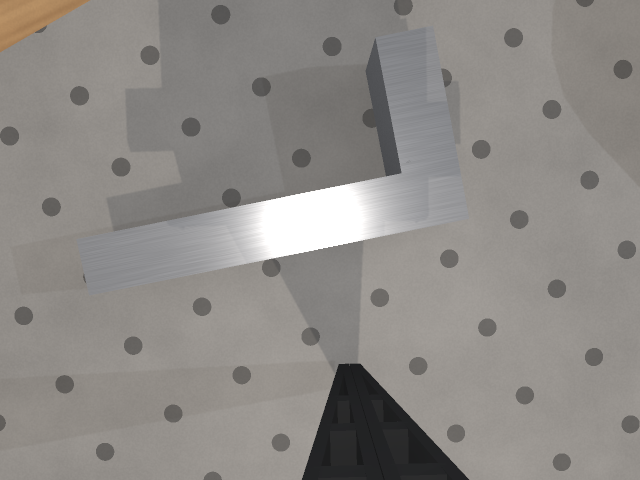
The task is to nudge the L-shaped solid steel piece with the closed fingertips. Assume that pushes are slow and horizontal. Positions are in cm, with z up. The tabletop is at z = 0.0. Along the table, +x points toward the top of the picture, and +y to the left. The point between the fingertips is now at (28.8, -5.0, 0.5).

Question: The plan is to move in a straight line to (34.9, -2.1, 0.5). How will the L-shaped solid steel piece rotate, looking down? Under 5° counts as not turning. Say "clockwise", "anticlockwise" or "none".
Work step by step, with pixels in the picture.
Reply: The push goes from (349, 378) to (269, 209).
In the picture, it goes mostly up.
The center of mass is at (310, 199).
The push's line passes left of the center of mass.
Pushing up, left of the center of mass, turns it clockwise.
Answer: clockwise
